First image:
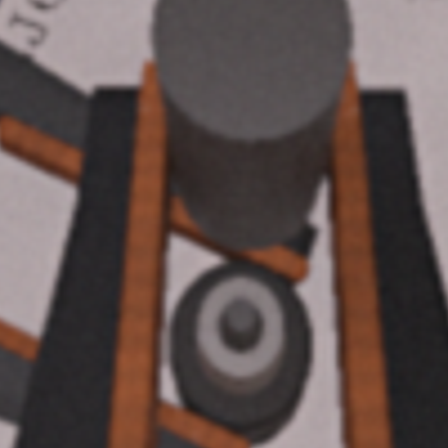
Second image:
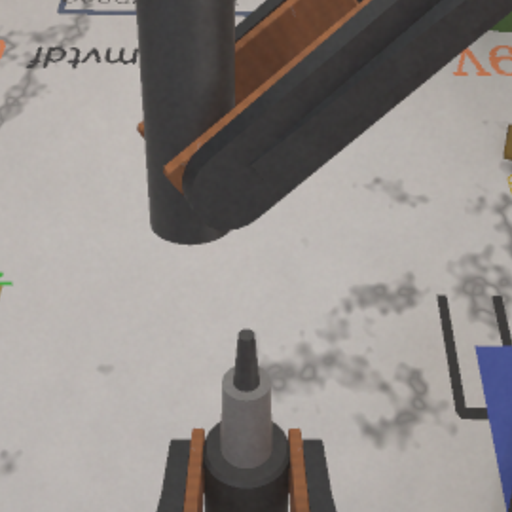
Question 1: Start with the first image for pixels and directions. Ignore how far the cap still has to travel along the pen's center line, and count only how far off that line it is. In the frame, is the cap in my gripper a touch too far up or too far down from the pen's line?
up

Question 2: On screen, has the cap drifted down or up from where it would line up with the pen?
Up

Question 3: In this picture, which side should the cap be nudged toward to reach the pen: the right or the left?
It should be nudged toward the left.

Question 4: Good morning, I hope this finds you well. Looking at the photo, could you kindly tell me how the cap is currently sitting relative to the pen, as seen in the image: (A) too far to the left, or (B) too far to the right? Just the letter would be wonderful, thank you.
B

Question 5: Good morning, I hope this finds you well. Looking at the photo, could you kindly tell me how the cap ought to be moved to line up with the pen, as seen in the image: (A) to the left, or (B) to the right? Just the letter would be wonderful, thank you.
A
